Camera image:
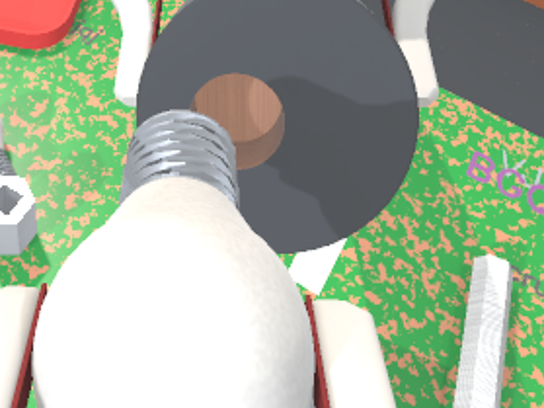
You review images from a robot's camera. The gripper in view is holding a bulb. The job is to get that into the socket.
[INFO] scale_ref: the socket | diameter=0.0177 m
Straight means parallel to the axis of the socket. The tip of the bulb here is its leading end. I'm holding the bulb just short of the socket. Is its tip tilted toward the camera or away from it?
Toward the camera.
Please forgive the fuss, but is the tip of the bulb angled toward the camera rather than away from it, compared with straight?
Yes
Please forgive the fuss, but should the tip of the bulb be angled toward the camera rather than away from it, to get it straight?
No
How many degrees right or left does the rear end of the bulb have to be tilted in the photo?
7° left.
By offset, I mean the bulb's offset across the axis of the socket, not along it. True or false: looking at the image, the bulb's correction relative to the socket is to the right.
True
